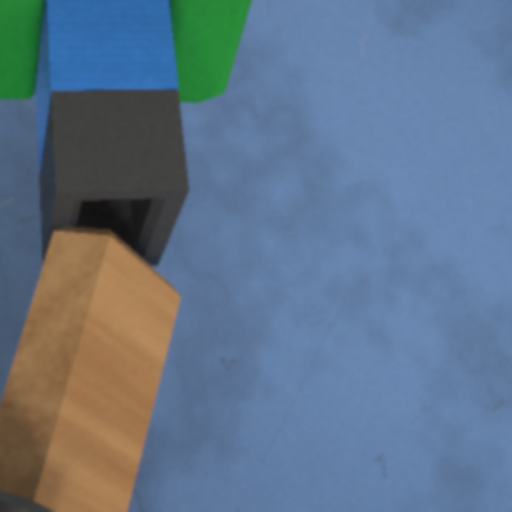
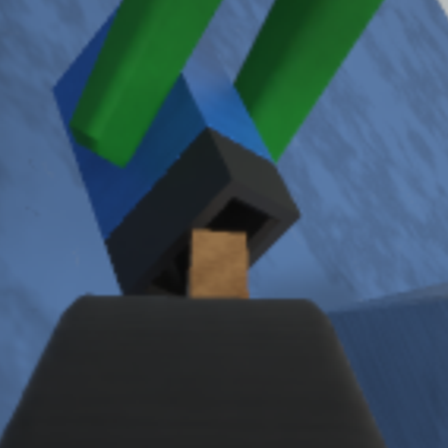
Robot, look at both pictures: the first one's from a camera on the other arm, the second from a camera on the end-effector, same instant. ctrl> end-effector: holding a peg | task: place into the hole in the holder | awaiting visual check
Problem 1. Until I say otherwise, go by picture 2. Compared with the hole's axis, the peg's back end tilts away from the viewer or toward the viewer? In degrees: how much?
toward, 15°
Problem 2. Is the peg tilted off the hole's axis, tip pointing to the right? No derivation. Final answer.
yes
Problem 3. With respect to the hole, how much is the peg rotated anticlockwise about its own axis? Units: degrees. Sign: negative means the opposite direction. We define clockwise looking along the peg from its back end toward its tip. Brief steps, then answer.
Across its tip, its midline runs from [194, 277] to [231, 280]
Matched to the hole, that would run from [198, 269] to [227, 289]
So it's rolled about 35° anticlockwise
Answer: +35
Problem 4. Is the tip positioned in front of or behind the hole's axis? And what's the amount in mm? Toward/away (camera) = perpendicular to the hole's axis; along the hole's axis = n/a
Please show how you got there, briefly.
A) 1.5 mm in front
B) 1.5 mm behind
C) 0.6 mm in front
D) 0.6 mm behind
Picture 2: tip at [213, 279], hole at [211, 256]
Picture 1: tip at [121, 256], hole at [110, 232]
Let g be the gap along the axis, d the offset away from picture 2's camera, and s the offset to the right in picture 2
s ≈ -0.7 mm
In picture 2 it looks 1.9 mm out along the axis: 0.73 g + 0.68 d = 1.9
In picture 1 it looks 0.7 mm across the axis (right is positive): 0.78 d + 0.63 s = 0.7
Solving: g = 1.2 mm, d = 1.5 mm
Answer: B
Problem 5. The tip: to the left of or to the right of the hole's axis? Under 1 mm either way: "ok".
ok
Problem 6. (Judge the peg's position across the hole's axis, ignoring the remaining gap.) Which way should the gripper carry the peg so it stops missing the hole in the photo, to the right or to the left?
It should carry it to the right.
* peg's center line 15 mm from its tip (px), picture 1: [63, 464]
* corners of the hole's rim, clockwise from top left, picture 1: [83, 203], [155, 201], [135, 258], [70, 260]
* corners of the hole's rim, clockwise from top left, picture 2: [233, 203], [272, 223], [191, 305], [152, 289]
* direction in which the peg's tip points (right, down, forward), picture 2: [0.04, -0.60, 0.80]
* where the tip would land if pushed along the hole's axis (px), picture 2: [208, 269]
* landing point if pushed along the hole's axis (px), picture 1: [120, 238]
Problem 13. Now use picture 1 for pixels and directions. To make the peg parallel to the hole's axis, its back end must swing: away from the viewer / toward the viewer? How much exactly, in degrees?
toward, 1°
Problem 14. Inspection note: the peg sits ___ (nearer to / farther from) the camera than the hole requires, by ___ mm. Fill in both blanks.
Farther from, 1.4 mm
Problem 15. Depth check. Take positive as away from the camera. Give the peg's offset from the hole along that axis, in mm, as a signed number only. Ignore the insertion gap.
+1.4
